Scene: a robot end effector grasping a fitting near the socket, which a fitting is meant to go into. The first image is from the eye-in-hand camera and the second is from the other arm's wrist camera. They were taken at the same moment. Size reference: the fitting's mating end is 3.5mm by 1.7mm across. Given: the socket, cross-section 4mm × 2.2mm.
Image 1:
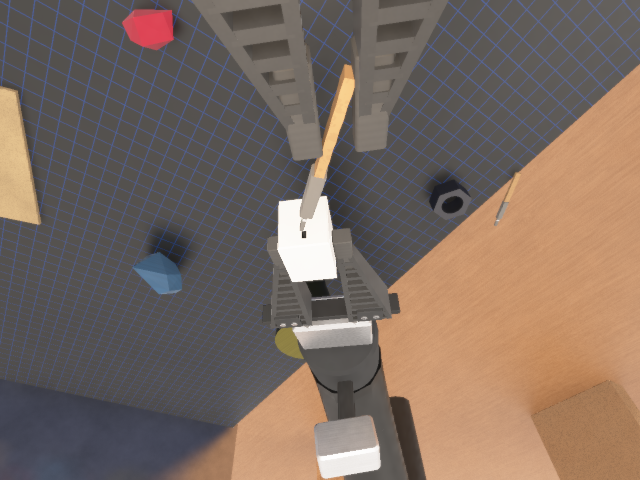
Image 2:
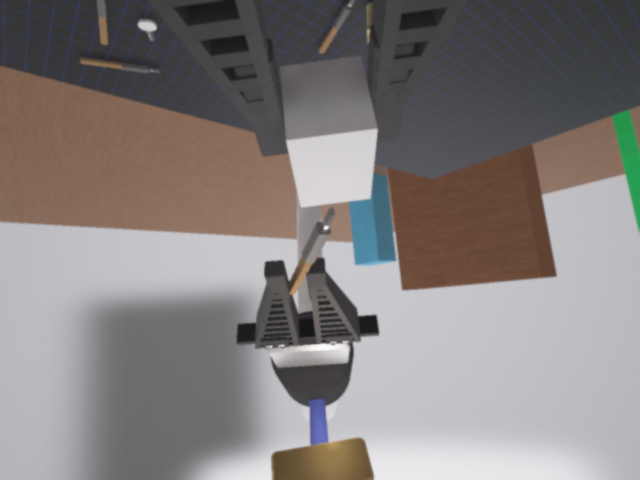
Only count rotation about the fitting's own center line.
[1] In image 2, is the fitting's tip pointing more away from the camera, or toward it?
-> toward
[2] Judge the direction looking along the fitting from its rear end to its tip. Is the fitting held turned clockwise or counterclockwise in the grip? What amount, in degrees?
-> clockwise, 8°
